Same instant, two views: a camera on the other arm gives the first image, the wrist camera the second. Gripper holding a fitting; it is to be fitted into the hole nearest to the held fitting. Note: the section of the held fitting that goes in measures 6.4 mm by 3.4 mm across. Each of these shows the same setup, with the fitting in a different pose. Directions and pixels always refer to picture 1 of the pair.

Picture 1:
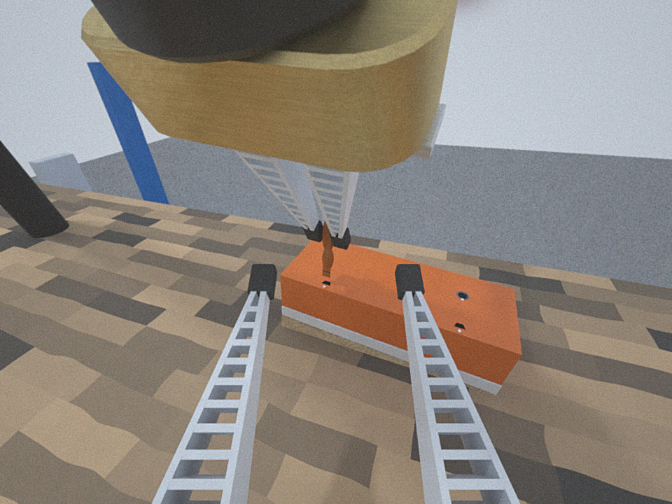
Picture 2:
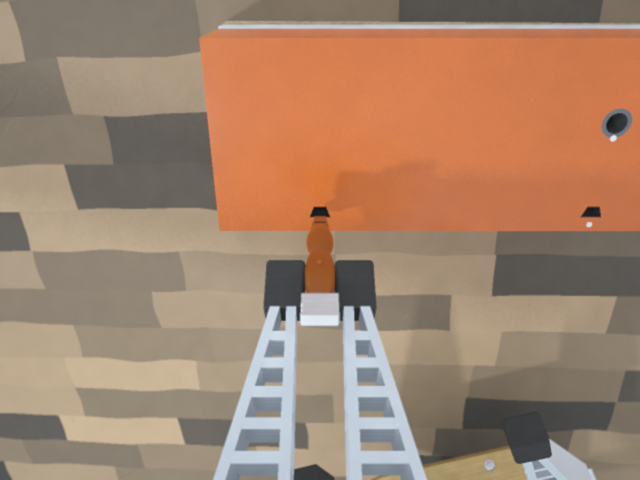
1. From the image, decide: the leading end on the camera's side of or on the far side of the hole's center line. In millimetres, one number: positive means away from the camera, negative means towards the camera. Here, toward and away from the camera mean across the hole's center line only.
0.0
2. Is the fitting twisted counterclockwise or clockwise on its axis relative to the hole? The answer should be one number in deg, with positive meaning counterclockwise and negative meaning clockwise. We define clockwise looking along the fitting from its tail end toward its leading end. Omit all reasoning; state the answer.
0
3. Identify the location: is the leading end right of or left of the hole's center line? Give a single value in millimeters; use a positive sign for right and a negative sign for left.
0.0
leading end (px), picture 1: (327, 275)
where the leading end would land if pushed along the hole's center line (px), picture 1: (326, 282)

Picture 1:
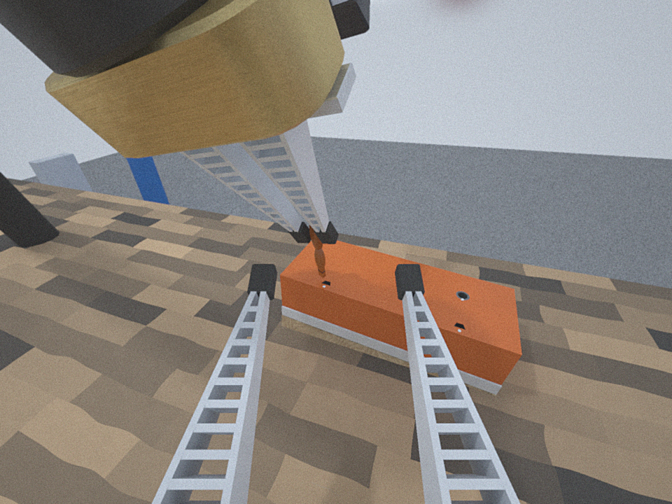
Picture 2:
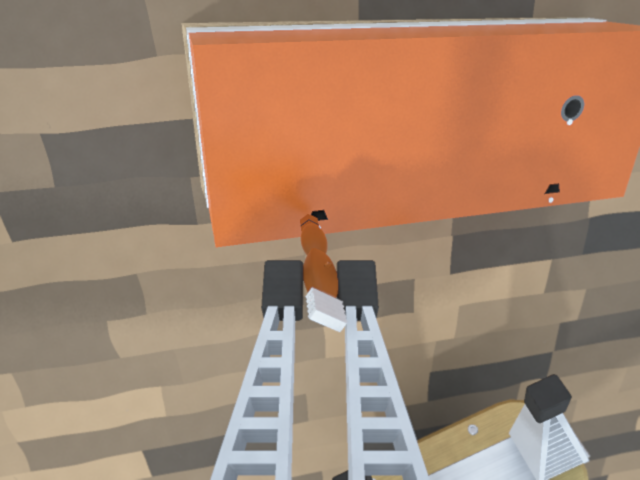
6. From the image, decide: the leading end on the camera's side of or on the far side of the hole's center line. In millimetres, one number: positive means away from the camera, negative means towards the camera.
2.7
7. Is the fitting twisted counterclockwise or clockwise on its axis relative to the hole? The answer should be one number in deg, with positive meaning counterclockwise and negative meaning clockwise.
-32
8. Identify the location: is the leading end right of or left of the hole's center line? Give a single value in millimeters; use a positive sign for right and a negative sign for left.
-3.4
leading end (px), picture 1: (322, 275)
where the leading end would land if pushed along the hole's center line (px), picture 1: (322, 280)

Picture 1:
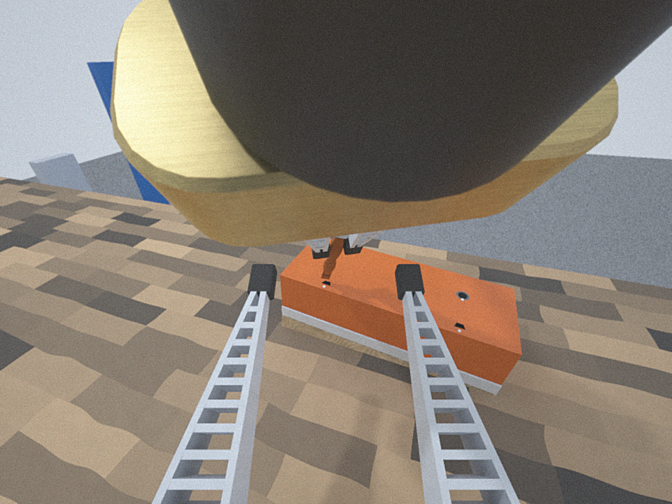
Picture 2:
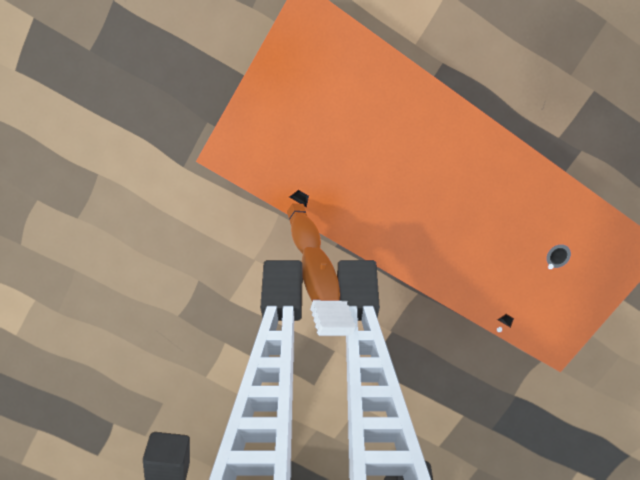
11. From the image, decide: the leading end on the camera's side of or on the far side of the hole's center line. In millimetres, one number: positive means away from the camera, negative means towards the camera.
-1.9
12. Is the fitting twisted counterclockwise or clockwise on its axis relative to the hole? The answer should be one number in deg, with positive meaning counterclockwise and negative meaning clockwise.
22
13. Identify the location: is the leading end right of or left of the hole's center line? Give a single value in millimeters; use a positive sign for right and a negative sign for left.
-1.5
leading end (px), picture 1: (325, 277)
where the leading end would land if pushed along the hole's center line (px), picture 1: (324, 284)

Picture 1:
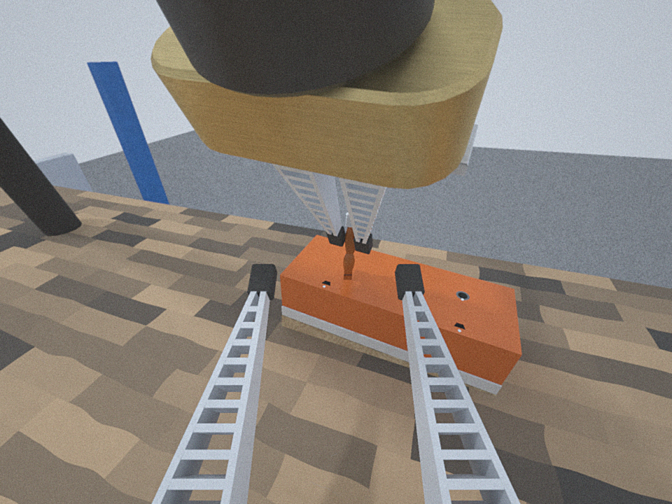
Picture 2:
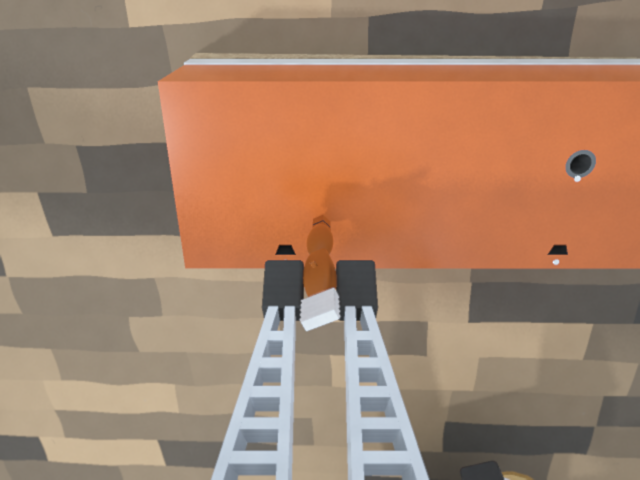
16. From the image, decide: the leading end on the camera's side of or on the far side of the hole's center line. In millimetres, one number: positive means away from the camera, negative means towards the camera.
6.7
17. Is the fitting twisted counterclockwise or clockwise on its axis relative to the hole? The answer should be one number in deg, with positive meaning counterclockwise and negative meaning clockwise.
25
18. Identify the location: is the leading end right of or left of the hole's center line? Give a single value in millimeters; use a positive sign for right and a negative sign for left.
15.5
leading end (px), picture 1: (347, 278)
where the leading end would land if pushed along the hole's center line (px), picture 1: (347, 278)
